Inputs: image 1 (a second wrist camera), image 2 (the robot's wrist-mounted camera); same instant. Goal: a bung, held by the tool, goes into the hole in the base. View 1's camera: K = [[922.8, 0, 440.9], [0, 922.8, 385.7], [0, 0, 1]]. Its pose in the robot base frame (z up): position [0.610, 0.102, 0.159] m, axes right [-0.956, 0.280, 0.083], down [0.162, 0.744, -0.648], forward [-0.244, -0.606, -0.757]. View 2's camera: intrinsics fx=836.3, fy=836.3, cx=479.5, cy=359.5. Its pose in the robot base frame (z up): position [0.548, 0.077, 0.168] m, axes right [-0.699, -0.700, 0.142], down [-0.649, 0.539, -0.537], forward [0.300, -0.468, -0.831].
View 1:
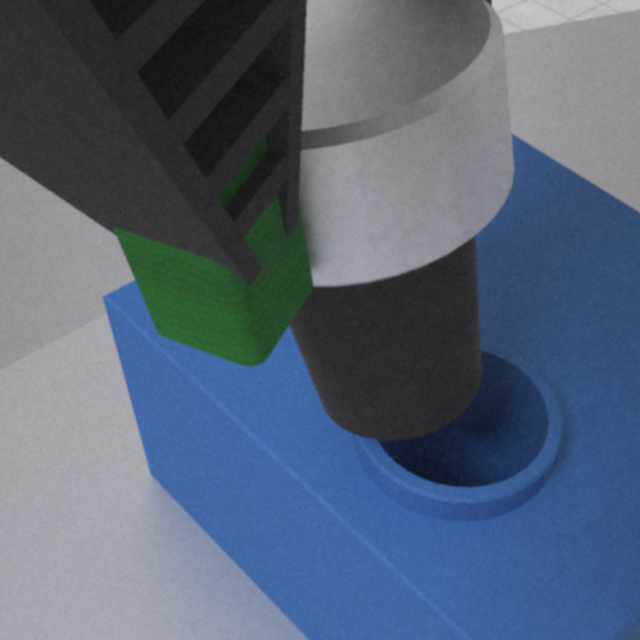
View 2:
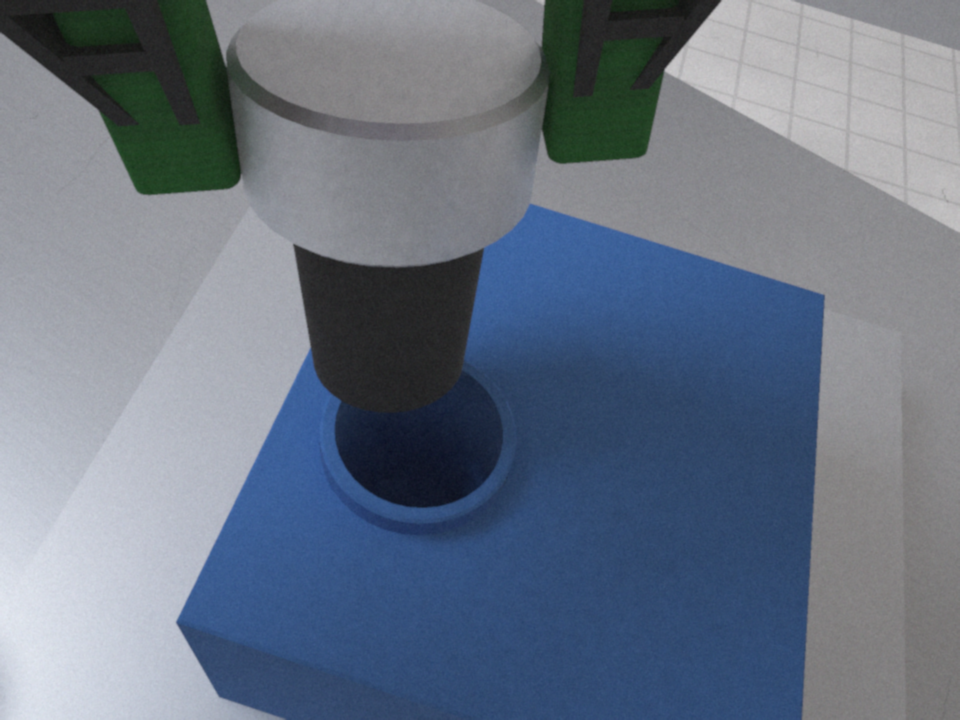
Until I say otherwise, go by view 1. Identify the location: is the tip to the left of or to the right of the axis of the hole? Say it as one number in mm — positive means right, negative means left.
-7.6

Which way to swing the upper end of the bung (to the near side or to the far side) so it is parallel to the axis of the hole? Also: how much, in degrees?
1.7 degrees to the near side

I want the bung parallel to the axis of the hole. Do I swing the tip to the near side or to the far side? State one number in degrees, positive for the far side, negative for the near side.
1.7

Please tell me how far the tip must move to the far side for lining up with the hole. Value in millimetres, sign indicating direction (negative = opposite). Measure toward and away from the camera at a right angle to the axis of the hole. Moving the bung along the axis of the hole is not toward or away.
1.9

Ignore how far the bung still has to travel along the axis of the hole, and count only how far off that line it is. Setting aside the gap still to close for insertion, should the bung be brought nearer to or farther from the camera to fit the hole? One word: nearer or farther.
farther
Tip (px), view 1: (399, 377)
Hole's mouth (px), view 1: (459, 412)
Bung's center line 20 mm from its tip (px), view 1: (369, 240)
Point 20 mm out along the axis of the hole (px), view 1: (477, 296)
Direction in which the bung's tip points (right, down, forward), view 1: [0.12, 0.68, 0.72]
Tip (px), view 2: (389, 356)
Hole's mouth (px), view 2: (420, 428)
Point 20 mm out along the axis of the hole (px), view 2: (434, 345)
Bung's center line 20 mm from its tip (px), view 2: (390, 229)
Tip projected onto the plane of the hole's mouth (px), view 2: (386, 386)
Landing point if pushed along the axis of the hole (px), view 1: (396, 417)

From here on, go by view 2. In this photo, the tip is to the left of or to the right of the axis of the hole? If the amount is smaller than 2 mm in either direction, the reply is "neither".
Left
